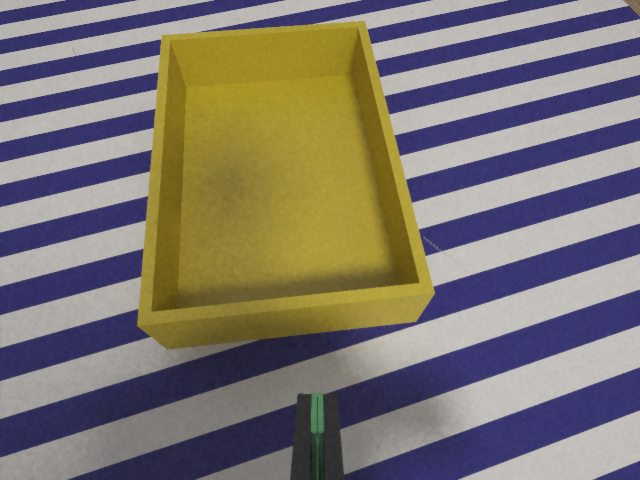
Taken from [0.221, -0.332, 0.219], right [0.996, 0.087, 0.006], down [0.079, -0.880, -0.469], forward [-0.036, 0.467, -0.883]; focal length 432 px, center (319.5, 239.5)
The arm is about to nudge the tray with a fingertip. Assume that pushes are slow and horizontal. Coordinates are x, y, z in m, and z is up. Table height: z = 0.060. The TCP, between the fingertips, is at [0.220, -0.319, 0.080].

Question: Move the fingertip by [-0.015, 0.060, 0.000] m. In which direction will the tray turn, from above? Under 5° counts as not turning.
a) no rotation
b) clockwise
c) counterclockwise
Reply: a
